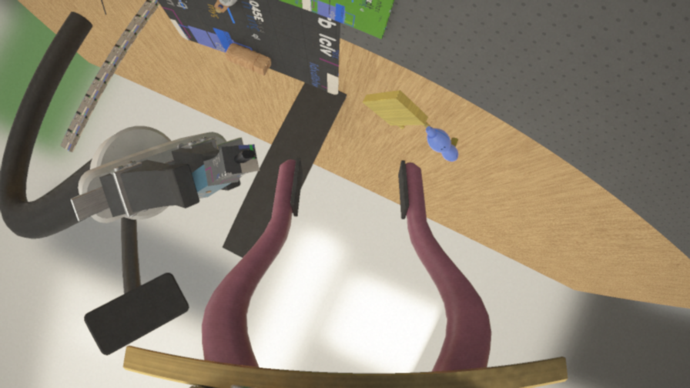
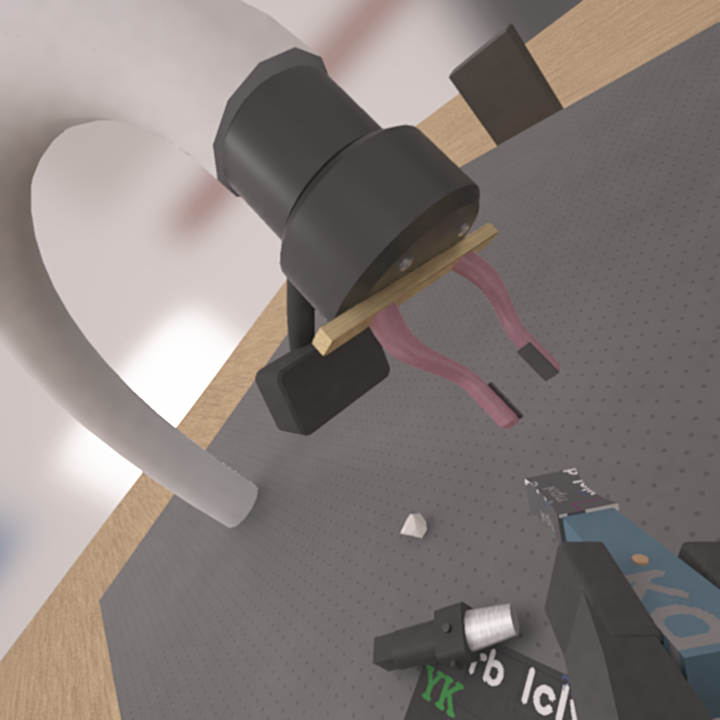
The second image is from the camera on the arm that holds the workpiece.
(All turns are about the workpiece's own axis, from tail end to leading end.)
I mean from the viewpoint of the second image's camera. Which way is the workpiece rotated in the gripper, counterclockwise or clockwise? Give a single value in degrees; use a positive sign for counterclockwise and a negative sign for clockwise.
12.2

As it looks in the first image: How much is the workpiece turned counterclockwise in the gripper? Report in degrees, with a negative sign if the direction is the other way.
-12.2

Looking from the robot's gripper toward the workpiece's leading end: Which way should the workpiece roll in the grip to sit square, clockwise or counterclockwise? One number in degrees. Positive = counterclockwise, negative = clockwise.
-12.2

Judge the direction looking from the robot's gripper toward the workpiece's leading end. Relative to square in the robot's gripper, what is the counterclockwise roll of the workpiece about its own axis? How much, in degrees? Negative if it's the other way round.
12.2
